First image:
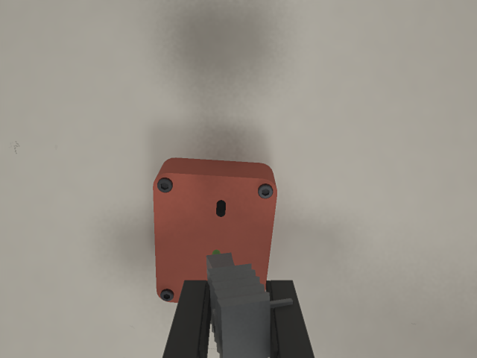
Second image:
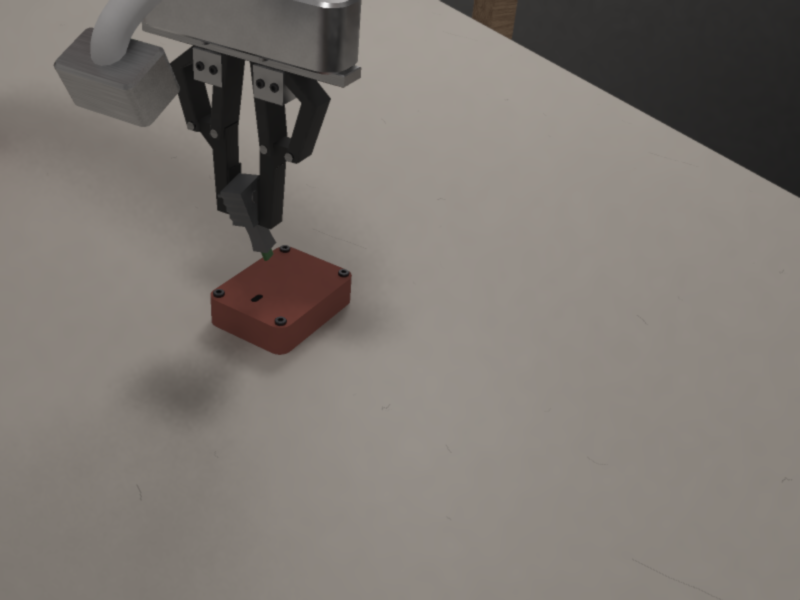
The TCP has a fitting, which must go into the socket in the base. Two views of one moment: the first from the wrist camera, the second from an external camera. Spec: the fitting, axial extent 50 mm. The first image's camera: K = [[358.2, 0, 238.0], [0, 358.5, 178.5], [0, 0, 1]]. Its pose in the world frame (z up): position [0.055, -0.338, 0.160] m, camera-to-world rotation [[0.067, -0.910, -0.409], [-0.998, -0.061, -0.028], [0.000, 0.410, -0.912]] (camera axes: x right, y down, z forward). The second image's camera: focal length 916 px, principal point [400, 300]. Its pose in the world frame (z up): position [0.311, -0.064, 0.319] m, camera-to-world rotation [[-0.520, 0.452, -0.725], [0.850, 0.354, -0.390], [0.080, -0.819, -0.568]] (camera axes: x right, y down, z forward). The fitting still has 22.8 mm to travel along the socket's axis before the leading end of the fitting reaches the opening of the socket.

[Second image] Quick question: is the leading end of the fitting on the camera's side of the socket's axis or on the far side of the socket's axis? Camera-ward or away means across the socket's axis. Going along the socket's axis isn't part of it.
far side
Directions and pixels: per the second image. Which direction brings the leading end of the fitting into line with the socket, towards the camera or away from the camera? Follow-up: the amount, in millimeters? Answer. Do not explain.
8 mm towards
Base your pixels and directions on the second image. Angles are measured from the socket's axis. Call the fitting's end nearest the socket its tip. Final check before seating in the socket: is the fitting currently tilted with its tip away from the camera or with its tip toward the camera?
It is tilted with its tip 3° away from the camera.
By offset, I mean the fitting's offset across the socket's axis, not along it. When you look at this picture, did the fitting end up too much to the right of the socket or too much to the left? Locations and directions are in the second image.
right
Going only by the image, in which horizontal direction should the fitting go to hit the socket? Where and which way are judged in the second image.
Leftward
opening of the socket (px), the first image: [221, 208]
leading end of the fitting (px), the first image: [216, 258]
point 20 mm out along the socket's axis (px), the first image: [218, 232]
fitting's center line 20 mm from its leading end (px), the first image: [225, 281]
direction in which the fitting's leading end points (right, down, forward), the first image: [-0.22, -0.20, 0.95]
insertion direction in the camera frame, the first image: [0.00, -0.41, 0.91]
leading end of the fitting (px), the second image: [268, 256]
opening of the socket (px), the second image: [256, 298]
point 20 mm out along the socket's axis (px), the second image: [256, 268]
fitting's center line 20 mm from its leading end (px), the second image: [257, 228]
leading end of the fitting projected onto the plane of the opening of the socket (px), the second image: [268, 290]
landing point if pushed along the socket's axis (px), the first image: [219, 227]
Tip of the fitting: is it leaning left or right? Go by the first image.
Left.
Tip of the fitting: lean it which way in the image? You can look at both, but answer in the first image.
Right
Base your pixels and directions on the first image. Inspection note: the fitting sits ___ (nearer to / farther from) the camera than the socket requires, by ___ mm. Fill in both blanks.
Farther from, 10 mm
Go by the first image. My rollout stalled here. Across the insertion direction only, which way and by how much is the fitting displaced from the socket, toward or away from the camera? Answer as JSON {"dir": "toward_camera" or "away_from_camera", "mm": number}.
{"dir": "away_from_camera", "mm": 10}
